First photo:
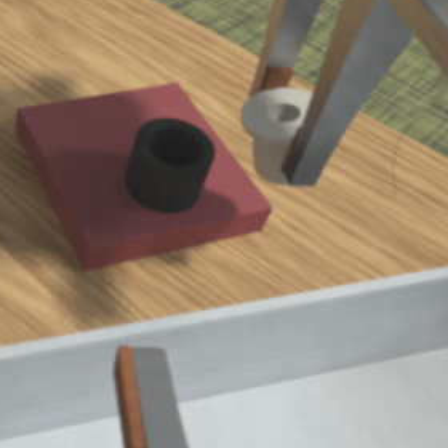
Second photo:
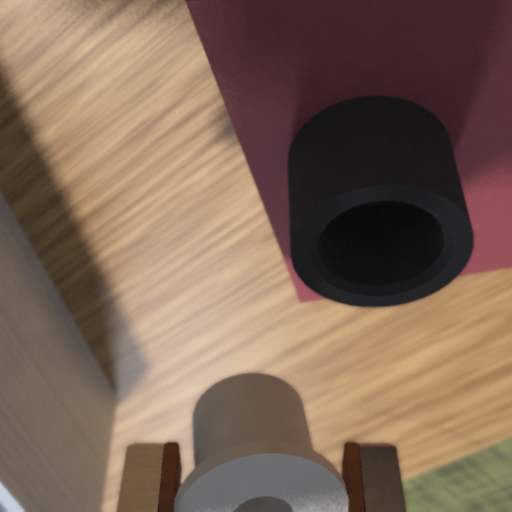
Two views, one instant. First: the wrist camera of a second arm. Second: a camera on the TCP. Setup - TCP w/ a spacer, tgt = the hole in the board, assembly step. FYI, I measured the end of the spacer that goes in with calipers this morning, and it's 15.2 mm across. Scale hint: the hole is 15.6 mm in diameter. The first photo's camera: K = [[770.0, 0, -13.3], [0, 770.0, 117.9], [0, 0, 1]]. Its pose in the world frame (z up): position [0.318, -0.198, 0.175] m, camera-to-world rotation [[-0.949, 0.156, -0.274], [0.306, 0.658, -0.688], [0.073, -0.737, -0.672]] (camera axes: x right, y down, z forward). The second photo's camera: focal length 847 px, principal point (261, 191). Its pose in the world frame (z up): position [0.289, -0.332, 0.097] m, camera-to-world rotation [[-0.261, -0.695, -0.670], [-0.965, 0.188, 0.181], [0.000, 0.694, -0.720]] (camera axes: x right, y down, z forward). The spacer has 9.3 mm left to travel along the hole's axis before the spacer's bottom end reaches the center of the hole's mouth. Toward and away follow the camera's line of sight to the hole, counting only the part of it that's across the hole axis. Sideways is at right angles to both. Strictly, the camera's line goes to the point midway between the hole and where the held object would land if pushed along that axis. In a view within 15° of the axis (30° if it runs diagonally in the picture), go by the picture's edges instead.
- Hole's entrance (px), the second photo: (381, 251)
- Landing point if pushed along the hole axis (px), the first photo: (272, 189)
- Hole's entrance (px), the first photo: (175, 144)
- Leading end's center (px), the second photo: (248, 417)
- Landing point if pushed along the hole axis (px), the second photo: (249, 359)
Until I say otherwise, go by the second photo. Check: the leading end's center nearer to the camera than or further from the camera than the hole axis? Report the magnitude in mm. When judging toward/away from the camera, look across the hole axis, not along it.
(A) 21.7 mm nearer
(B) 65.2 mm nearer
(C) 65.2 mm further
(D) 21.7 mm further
D
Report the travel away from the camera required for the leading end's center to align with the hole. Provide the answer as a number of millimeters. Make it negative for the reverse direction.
-21.7
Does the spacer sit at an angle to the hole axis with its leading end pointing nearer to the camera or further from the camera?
Further
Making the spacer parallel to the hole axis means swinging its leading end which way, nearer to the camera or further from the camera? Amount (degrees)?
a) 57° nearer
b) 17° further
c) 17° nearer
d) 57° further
c
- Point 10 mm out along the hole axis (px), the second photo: (390, 316)
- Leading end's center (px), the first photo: (284, 165)
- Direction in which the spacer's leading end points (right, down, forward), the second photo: [-0.11, -0.45, 0.89]
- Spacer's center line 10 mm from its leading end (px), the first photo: (284, 135)
